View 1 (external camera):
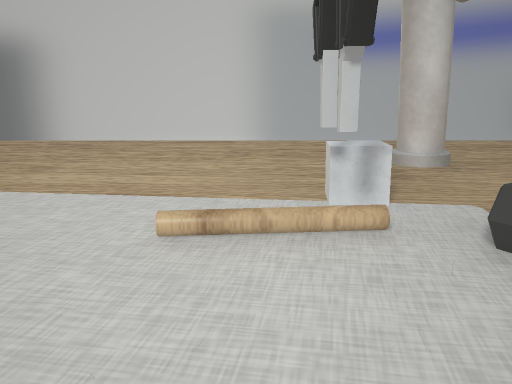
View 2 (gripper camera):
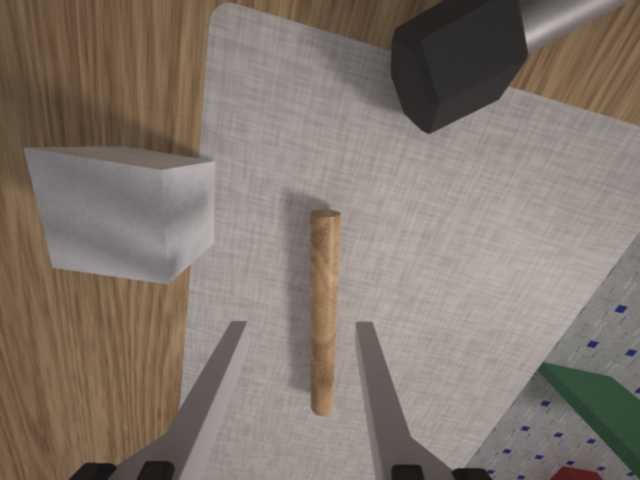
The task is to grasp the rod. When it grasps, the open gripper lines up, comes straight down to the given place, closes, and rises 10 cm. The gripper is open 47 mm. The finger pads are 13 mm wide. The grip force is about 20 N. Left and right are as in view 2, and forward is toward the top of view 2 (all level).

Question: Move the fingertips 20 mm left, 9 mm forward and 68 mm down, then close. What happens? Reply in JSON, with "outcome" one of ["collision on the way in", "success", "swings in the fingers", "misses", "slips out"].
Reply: {"outcome": "collision on the way in"}
